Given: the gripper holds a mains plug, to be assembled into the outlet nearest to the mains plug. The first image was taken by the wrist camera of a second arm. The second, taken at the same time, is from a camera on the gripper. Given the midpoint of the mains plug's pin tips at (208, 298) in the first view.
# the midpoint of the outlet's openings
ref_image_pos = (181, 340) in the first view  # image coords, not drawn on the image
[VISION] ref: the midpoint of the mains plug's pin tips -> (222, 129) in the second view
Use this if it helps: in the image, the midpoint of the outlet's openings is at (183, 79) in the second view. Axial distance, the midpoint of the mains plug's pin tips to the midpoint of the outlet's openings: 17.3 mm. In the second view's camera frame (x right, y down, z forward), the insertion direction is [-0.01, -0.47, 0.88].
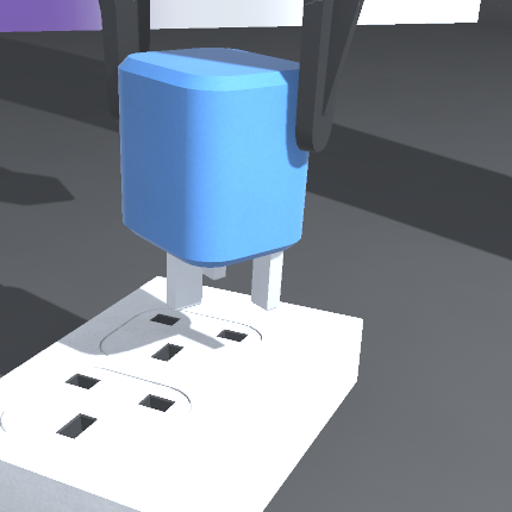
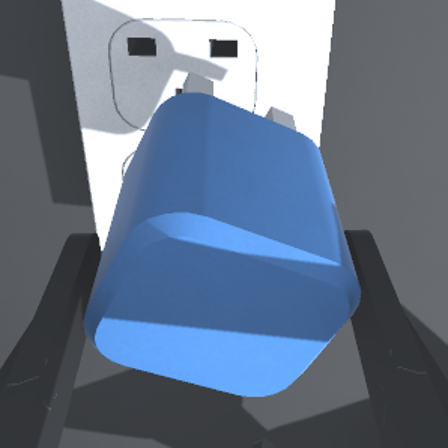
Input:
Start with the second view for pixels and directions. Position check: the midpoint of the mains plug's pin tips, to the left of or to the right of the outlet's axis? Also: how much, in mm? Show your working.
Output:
Tip at (222, 129), outlet at (183, 79)
Gap along the axis ≈ 17.3 mm
Pushed straight in, it lands at (224, 96)
Its miss has a component of 43.1 px to the right
Scale that way ≈ 3.56 px/mm
Offset = 43.1 / 3.56 = 12.1 mm
Answer: 12.1 mm right
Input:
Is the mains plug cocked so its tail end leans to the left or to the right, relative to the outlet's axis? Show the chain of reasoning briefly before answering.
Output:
Tip at (222, 129)
50 mm back along its center line: (222, 288)
If it were straight, that would be at (211, 288)
The difference has a component of 10.8 px to the right
At about 5.98 px/mm, that's 10.8 / 5.98 = 1.8 mm
Its tail end leans asin(1.8 / 50) = 2° that way, so its tip points to the left
Answer: right
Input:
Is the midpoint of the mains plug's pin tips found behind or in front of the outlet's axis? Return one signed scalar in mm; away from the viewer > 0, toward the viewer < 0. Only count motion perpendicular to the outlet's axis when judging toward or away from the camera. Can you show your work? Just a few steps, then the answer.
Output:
The second view: tip at (222, 129), outlet at (183, 79)
The first view: tip at (208, 298), outlet at (181, 340)
Let g be the gap along the axis, d the offset away from the second view's camera, and s the offset to the right in the second view
s ≈ 12.1 mm
In the second view it looks 10.0 mm out along the axis: 0.46 g + 0.89 d - 0.08 s = 10.0
In the first view it looks 10.6 mm out along the axis: 0.89 g - 0.36 d - 0.29 s = 10.6
Solving: g = 17.2 mm, d = 3.4 mm
Answer: 3.4
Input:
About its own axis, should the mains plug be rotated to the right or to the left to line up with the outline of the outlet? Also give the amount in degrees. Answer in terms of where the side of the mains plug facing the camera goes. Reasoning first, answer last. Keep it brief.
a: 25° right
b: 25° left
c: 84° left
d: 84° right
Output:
Across its tip, its midline runs from (170, 108) to (271, 148)
Matched to the outlet, that would run from (166, 129) to (277, 129)
So it's rolled about 25° to the right
Answer: b
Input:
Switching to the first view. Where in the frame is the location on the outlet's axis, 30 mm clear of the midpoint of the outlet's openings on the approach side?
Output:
(178, 237)
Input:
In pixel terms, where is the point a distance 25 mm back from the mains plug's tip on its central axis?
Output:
(211, 203)
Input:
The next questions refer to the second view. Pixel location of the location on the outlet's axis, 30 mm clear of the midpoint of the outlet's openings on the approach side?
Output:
(169, 138)
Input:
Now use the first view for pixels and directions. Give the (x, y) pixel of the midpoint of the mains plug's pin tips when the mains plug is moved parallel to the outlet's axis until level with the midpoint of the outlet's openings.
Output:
(208, 358)
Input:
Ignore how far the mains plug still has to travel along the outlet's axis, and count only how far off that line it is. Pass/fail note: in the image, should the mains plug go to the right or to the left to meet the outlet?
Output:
To the left
